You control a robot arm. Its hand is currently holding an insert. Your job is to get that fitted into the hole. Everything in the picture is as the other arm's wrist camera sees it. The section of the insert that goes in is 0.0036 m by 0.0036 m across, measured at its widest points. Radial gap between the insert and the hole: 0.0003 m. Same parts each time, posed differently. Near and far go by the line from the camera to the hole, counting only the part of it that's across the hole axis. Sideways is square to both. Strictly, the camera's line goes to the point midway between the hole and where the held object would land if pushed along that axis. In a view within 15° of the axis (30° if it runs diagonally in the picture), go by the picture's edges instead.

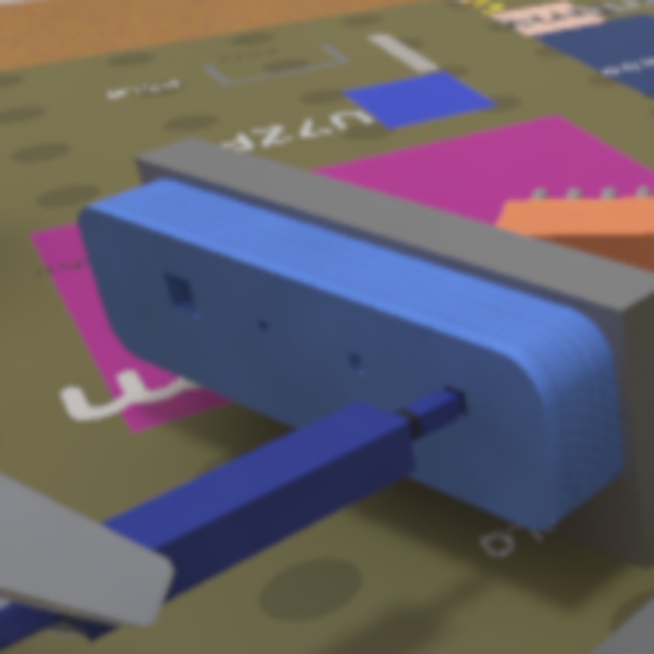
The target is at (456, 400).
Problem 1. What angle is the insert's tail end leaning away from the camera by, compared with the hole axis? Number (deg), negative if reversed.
4.9

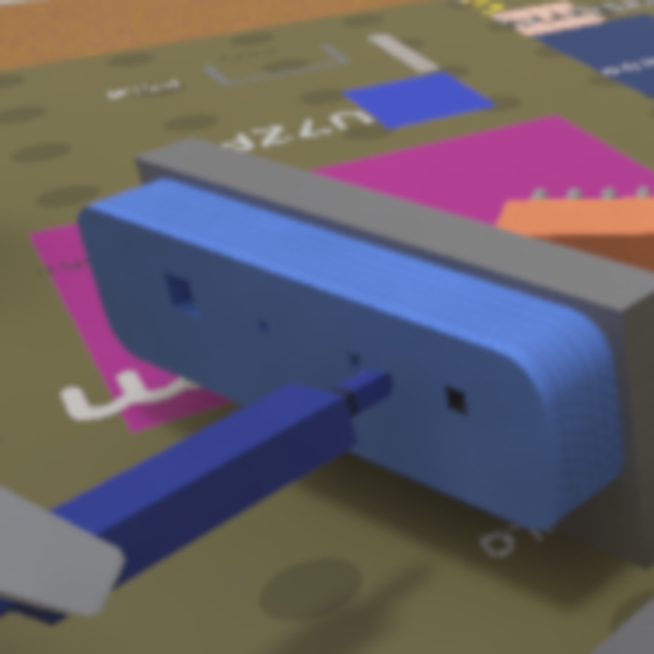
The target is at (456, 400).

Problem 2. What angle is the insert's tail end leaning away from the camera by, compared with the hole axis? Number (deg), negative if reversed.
-3.2

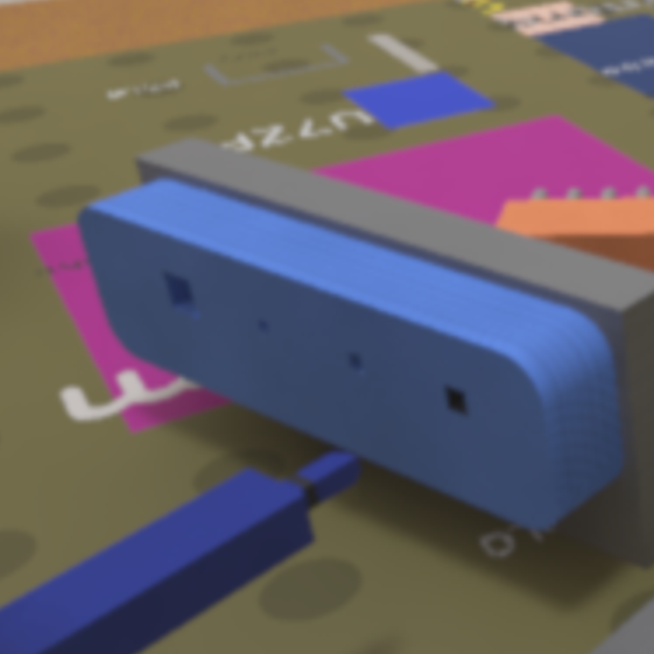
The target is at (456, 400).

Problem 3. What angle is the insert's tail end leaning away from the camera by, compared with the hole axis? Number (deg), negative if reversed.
0.0

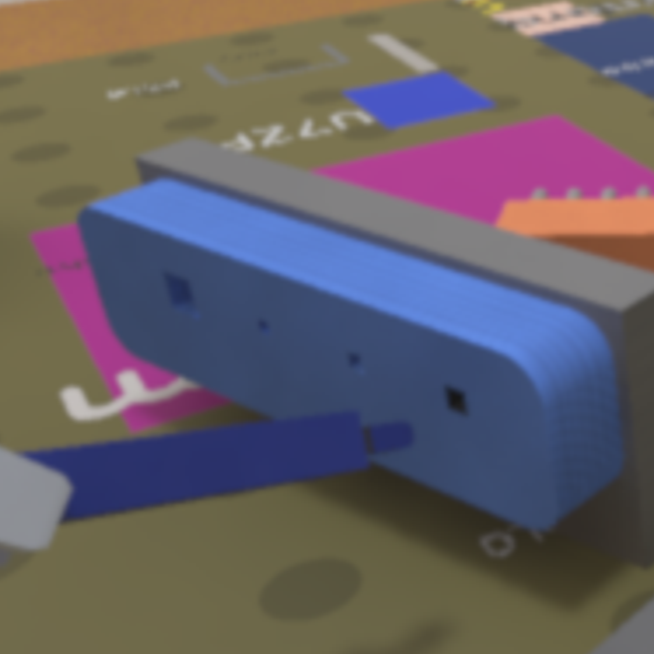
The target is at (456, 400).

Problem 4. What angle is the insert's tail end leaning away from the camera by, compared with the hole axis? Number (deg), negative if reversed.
-11.3
